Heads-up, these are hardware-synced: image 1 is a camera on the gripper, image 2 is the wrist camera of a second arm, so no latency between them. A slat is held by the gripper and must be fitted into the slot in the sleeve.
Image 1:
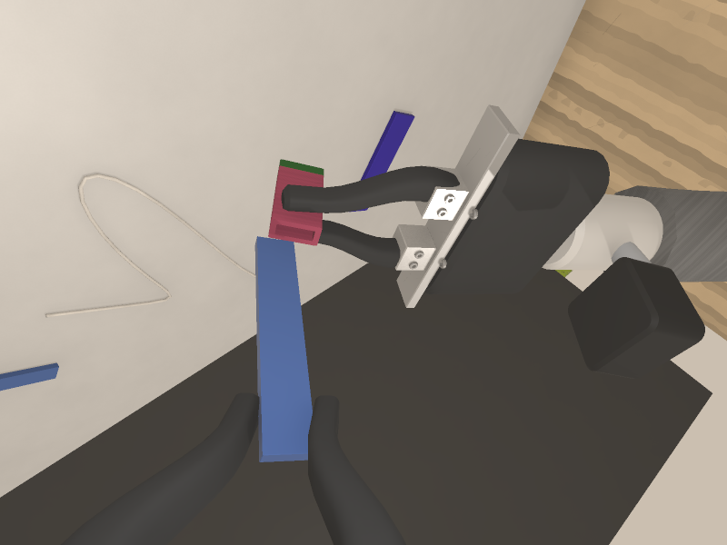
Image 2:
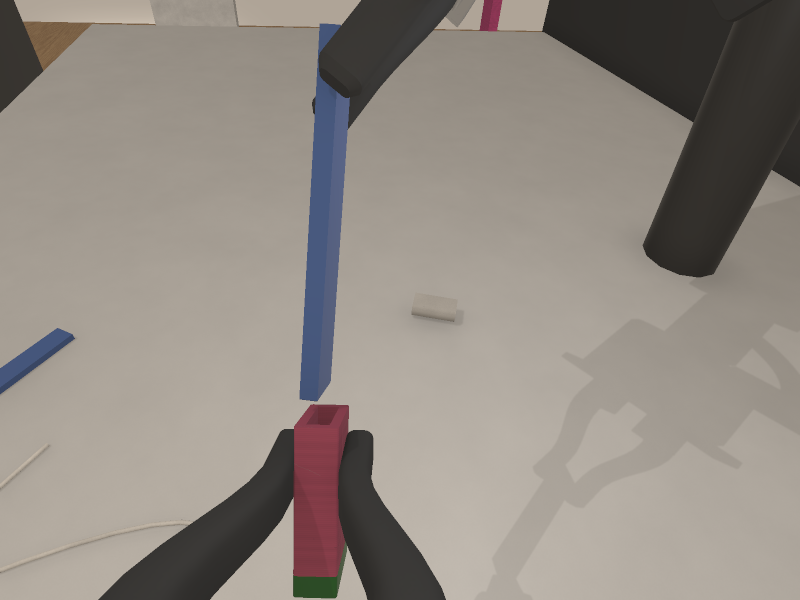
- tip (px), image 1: (274, 243)
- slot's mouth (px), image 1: (295, 232)
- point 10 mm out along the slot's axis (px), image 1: (293, 249)
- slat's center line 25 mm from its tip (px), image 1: (277, 287)
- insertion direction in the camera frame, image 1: [-0.04, -0.76, 0.65]
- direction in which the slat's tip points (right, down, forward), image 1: [-0.18, -0.73, 0.66]
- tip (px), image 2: (315, 390)
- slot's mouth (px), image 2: (323, 415)
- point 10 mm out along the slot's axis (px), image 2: (324, 377)
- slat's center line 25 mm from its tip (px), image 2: (321, 301)
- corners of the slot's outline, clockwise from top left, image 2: (318, 406), (339, 407), (329, 424), (305, 424)
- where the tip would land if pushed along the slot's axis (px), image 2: (315, 407)
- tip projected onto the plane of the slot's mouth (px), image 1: (275, 235)
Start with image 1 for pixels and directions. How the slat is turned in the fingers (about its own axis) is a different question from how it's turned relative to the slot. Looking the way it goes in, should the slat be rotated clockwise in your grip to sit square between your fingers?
No
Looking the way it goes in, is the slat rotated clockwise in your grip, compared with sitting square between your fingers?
Yes
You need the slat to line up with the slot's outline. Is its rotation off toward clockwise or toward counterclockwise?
It's off toward clockwise.
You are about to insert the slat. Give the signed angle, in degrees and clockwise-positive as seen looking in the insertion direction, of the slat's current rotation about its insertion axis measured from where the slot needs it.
+4°
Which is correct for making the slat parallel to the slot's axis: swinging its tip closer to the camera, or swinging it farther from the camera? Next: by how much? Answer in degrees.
4 deg closer
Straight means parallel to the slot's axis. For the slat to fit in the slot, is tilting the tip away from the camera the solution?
No
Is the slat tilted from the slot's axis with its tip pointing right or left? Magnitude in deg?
7 deg left
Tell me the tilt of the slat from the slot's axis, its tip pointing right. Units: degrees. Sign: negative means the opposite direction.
-7
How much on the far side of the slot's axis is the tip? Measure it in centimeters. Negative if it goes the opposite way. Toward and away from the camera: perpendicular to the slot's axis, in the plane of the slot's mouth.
0.29
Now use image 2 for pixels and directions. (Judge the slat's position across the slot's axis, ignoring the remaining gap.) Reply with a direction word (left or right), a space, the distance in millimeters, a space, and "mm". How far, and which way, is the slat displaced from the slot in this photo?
left 2.1 mm
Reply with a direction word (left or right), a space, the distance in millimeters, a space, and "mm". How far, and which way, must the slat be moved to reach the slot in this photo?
right 2.1 mm
